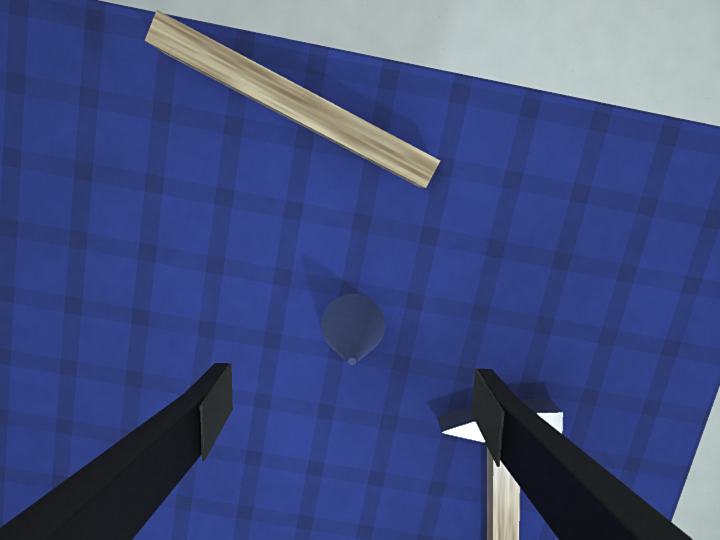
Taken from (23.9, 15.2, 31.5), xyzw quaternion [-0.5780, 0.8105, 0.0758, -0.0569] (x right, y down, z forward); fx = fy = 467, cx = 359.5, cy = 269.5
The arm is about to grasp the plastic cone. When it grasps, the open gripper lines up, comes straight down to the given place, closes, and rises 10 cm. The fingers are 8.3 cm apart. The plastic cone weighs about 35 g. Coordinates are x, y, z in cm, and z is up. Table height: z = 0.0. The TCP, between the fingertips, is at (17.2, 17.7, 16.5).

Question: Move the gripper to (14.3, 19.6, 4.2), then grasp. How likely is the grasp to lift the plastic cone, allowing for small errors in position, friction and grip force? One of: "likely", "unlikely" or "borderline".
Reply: likely

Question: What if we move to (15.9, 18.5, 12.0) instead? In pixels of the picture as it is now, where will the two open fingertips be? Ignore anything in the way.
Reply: (254, 374) and (440, 378)

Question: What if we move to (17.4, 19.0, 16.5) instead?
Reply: (194, 395) and (434, 400)

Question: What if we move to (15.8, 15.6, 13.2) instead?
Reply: (312, 367) and (512, 371)

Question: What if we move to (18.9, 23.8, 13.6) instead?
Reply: (95, 364) and (300, 368)
